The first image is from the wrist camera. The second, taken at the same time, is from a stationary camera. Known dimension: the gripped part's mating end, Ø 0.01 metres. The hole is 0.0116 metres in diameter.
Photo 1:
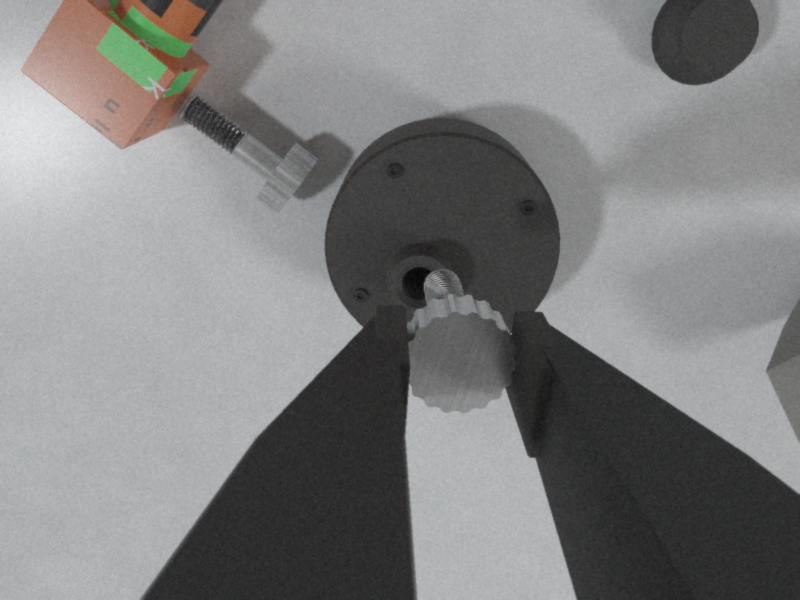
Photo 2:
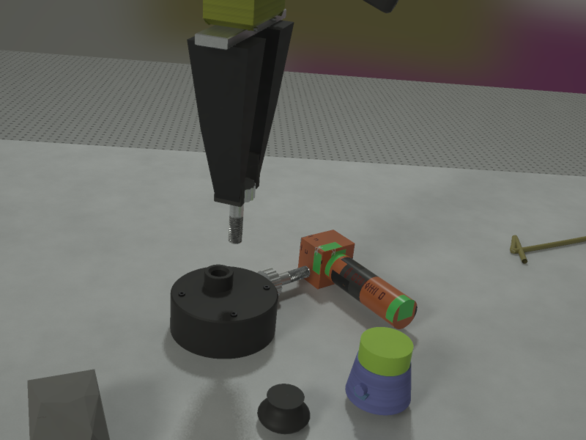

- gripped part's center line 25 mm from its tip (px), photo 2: (236, 209)
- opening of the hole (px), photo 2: (218, 271)
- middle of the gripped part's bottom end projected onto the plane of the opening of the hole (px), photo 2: (233, 278)
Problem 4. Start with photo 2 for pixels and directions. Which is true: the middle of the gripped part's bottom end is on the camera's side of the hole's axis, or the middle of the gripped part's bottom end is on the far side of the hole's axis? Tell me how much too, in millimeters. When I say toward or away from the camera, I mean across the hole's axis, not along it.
camera's side, 9.4 mm
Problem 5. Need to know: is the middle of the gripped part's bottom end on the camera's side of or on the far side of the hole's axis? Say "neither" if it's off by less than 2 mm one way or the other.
camera's side
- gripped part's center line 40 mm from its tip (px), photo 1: (457, 354)
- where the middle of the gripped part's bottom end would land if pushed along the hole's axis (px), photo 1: (439, 248)
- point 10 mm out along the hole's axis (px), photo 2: (219, 259)
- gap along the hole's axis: 30.1 mm
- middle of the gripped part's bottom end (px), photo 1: (442, 285)
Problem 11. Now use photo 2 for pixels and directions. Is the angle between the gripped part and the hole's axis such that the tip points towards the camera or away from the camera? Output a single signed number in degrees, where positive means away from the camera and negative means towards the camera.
3
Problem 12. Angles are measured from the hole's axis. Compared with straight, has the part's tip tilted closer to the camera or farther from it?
Farther from the camera.
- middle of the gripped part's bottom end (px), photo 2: (235, 240)
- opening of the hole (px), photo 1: (419, 286)
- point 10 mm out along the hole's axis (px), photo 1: (419, 298)
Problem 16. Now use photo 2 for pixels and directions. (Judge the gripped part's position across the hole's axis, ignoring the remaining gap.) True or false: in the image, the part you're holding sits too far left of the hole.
False
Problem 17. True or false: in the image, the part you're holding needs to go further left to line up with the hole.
True
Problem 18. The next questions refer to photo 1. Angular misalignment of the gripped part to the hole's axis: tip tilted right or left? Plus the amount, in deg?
left, 3°
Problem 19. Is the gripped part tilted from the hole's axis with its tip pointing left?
yes
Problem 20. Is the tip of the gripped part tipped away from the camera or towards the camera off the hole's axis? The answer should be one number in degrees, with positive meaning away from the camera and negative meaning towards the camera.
0
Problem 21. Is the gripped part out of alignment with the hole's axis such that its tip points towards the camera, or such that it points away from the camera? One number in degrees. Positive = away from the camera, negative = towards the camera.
0
